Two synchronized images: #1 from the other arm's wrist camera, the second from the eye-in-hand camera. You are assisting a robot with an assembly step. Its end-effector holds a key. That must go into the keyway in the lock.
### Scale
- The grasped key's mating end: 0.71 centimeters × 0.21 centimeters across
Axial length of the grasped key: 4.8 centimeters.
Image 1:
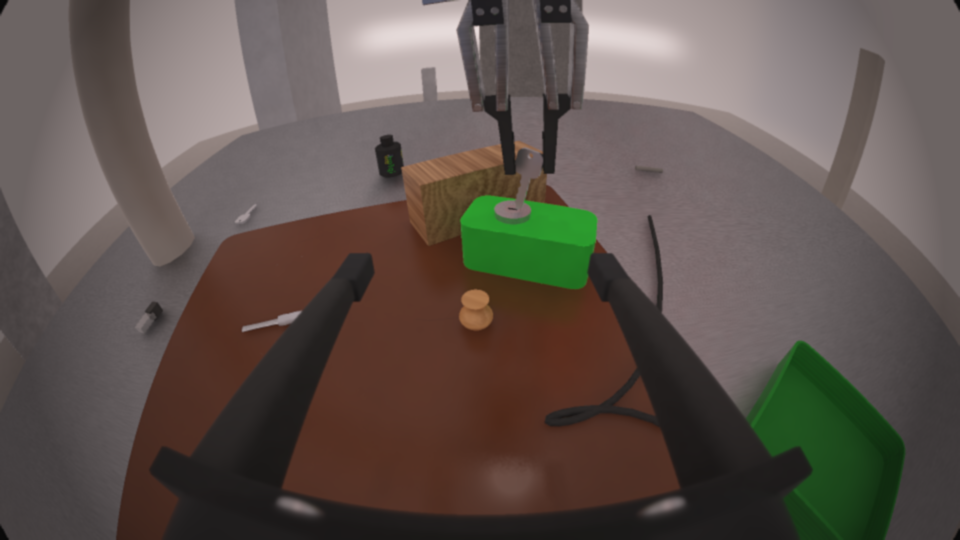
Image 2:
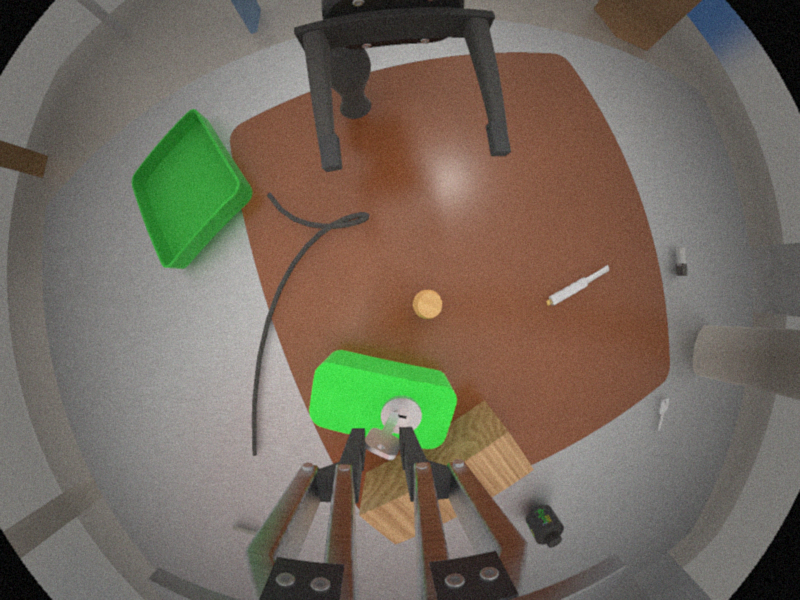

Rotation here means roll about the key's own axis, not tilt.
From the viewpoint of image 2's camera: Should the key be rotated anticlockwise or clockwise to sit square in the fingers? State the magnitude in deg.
23° anticlockwise
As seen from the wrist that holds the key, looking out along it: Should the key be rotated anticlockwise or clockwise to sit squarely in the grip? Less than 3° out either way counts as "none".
Anticlockwise
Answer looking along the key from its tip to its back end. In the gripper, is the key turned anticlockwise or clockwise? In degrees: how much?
23° anticlockwise
